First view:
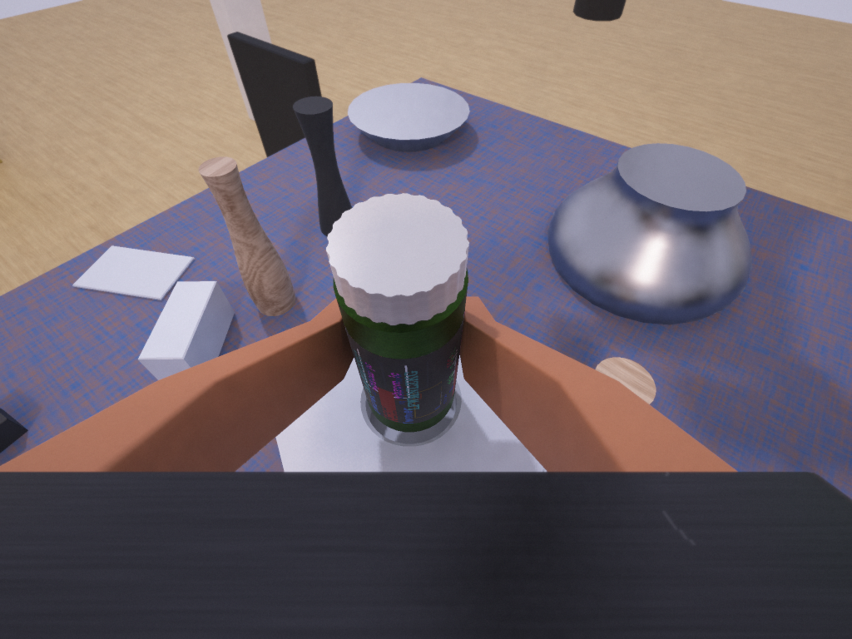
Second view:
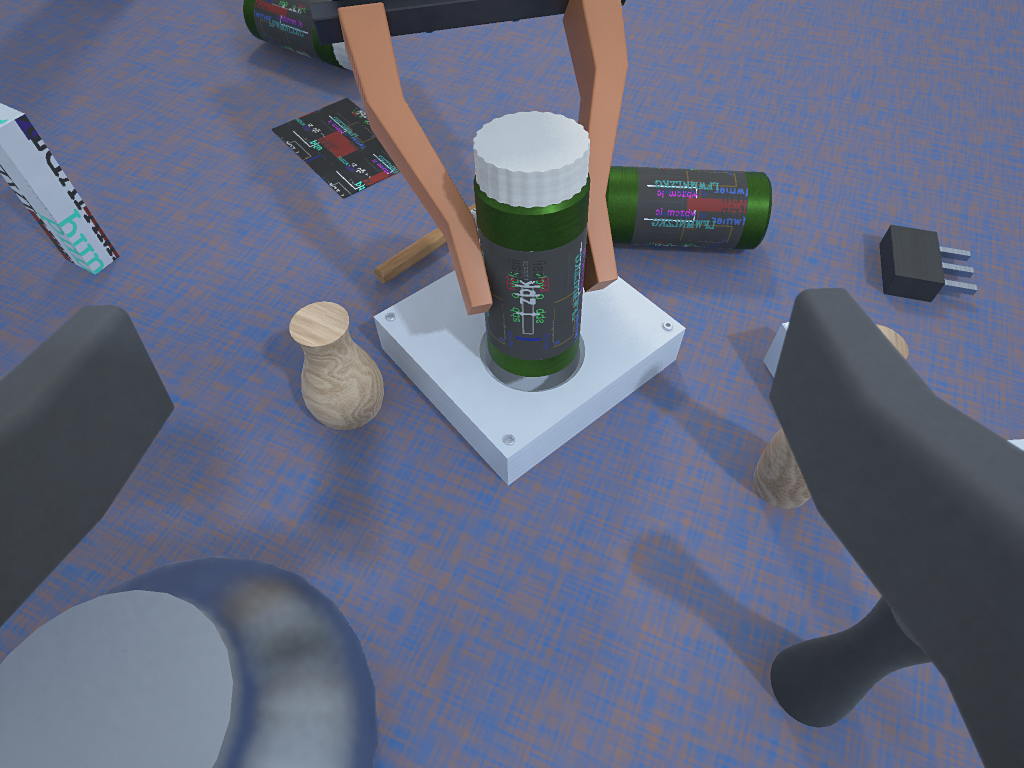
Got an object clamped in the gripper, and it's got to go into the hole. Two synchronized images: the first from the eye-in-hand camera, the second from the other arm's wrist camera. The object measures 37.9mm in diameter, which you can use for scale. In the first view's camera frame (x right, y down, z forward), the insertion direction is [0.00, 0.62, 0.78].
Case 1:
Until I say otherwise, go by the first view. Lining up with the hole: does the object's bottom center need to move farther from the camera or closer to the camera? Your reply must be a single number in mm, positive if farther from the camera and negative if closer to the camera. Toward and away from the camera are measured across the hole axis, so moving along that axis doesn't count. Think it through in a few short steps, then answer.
The first view: bottom at (411, 391), hole at (411, 397)
The second view: bottom at (533, 345), hole at (532, 348)
Let g be the gap along the axis, d the offset away from the first view's camera, and s the offset to the right in the first view
s ≈ 0.1 mm
In the first view it looks 2.8 mm out along the axis: 0.47 g + 0.88 d = 2.8
In the second view it looks 1.3 mm out along the axis: 0.63 g - 0.72 d - 0.3 s = 1.3
Solving: g = 3.6 mm, d = 1.3 mm
Answer: -1.3
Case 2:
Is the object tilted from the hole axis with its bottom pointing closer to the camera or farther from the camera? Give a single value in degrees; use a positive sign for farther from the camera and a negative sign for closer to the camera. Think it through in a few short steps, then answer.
If it were straight, the object would be seen about 29° from end-on
It's seen about 24° from end-on
Its rear end leans 29 - 24 = 5° closer to the camera, so its bottom points farther from the camera
Answer: 5
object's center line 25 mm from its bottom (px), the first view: (408, 364)
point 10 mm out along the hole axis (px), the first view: (410, 386)
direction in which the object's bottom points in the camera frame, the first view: [-0.01, 0.56, 0.83]
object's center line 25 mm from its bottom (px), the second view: (532, 301)
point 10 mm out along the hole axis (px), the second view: (532, 333)
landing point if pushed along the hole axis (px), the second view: (533, 351)
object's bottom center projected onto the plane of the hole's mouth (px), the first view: (411, 395)
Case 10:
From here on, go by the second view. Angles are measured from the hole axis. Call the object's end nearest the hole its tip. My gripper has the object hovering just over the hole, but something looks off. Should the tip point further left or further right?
Further left.
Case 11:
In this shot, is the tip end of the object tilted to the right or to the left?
It's tilted to the right.
